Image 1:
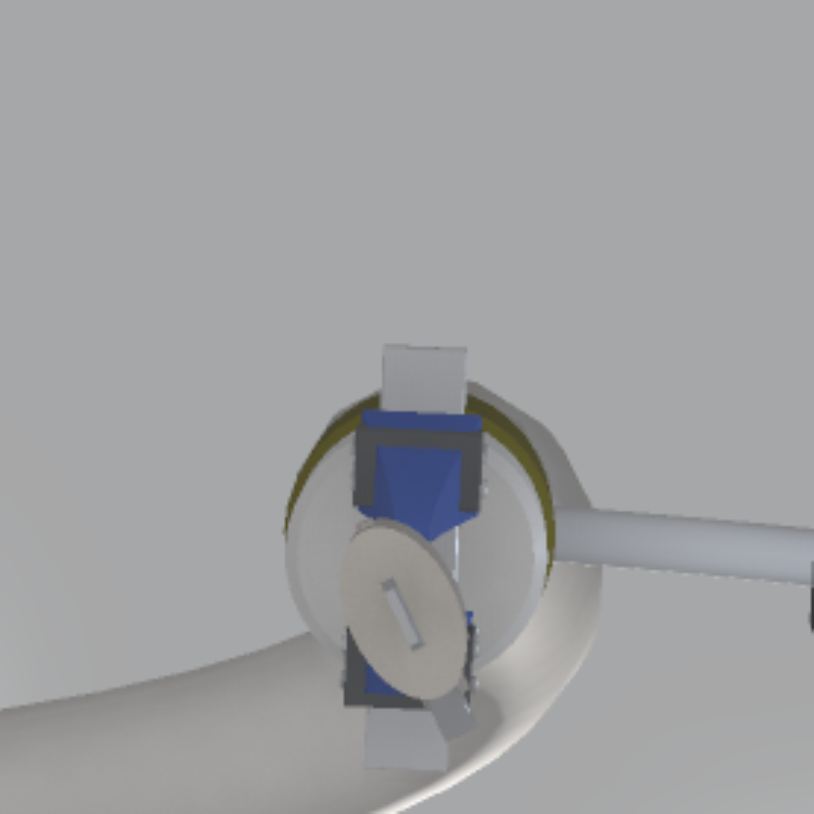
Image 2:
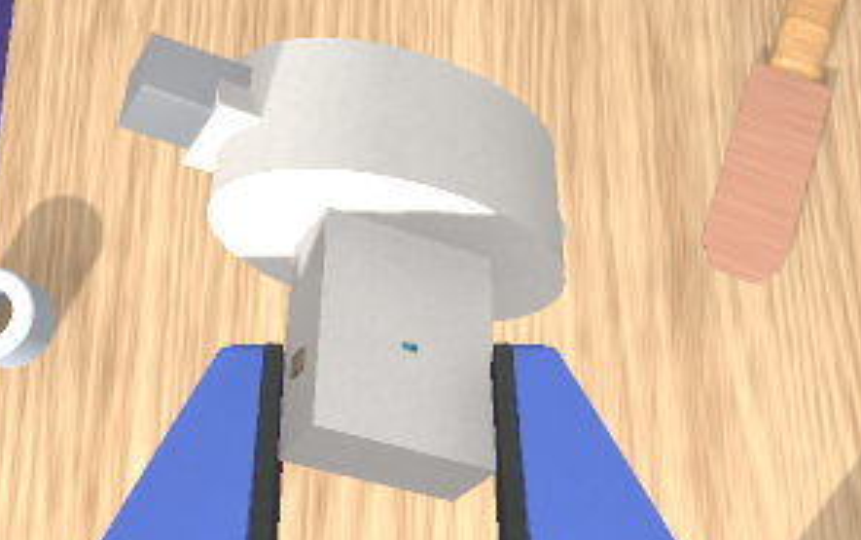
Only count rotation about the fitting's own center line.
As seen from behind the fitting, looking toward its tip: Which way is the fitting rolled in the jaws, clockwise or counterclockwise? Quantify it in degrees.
clockwise, 28°
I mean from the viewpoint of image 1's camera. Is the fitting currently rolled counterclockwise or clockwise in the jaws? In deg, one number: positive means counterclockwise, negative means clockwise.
28
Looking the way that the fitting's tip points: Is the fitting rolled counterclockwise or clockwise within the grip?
clockwise
